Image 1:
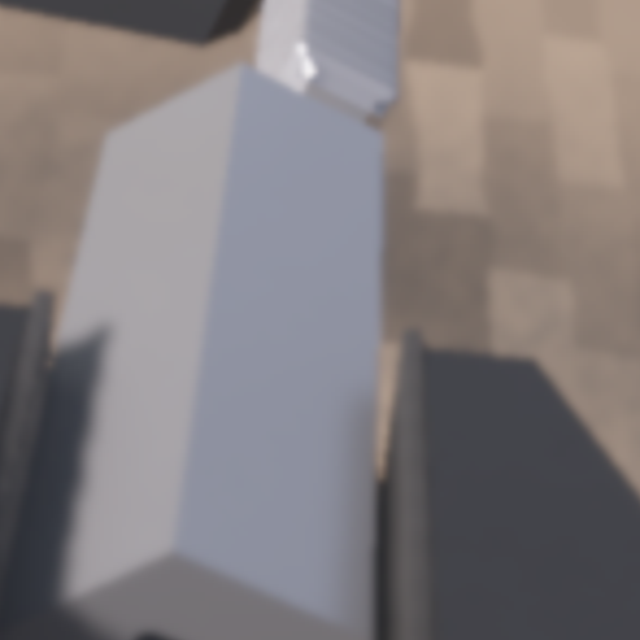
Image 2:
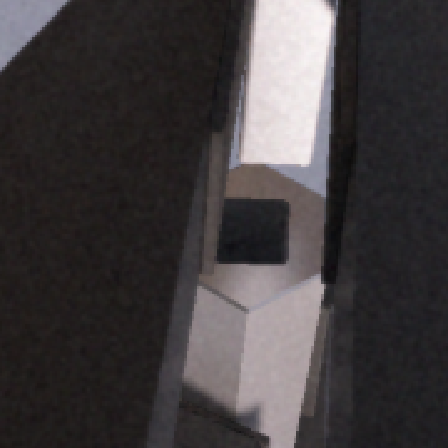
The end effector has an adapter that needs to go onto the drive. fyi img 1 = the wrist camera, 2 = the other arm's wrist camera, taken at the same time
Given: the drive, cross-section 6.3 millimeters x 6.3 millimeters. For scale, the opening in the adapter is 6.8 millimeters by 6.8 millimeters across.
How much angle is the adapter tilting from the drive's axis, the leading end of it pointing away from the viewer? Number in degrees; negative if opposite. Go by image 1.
0.0

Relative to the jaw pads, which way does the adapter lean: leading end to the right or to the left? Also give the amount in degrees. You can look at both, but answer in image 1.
Right, 0.5 deg
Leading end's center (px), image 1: (247, 200)
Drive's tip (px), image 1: (322, 123)
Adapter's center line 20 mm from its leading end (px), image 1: (220, 423)
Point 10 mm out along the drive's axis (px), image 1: (315, 213)
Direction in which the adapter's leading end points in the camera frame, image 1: [-0.01, -0.49, 0.87]
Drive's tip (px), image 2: (274, 141)
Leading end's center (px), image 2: (252, 230)
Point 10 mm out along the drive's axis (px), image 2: (267, 203)
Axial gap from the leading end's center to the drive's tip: 9 mm
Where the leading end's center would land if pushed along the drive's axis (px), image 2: (258, 172)
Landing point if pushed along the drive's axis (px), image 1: (258, 115)

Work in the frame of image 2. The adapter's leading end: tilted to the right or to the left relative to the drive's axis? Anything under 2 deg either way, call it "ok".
ok
